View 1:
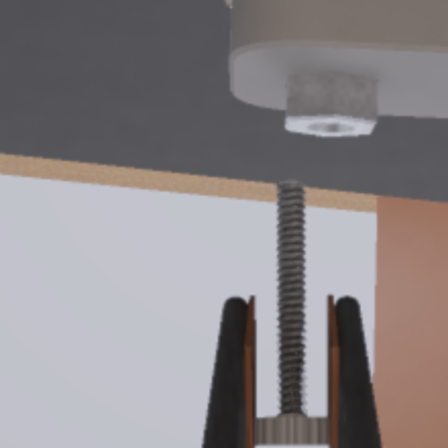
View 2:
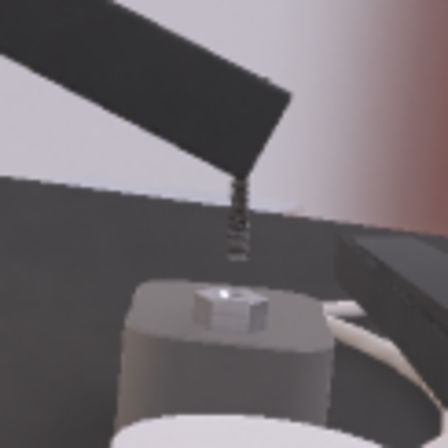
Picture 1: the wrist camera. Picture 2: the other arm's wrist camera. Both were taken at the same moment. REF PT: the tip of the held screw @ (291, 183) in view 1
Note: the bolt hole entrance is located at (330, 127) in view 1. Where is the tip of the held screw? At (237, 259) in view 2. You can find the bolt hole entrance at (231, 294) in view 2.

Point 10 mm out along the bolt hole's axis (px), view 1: (327, 203)
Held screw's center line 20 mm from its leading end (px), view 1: (291, 339)
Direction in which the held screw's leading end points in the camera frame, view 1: [-0.01, -0.95, 0.31]
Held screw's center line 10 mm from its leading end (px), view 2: (239, 204)
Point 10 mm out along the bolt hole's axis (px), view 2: (237, 241)
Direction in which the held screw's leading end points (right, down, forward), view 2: [0.00, 0.99, 0.14]
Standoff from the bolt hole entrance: 7.6 mm
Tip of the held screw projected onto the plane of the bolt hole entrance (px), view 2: (233, 299)
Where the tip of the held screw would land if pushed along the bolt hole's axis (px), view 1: (293, 126)
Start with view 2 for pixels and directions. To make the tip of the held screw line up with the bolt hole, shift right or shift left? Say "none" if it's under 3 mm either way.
none
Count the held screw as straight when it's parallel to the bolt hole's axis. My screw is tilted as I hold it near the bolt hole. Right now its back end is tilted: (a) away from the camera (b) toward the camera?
a
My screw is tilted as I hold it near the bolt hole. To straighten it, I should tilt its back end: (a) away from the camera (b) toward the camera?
b
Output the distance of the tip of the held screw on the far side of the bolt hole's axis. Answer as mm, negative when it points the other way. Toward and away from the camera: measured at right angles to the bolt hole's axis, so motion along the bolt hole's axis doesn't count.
-4.8
